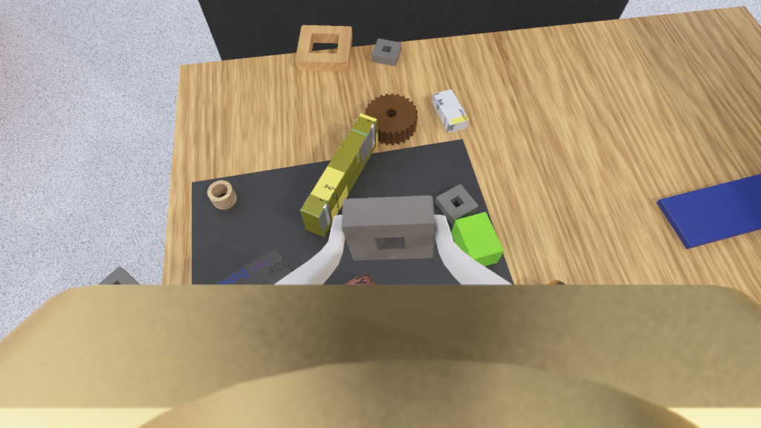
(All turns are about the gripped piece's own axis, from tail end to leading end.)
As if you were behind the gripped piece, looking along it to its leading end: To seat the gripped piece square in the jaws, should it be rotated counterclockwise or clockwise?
Clockwise
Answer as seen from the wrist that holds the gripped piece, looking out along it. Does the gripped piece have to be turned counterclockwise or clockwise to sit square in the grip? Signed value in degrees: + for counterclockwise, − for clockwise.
-5
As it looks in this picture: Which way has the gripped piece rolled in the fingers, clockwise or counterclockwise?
Counterclockwise
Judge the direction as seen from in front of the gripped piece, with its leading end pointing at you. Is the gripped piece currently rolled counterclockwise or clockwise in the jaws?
Clockwise
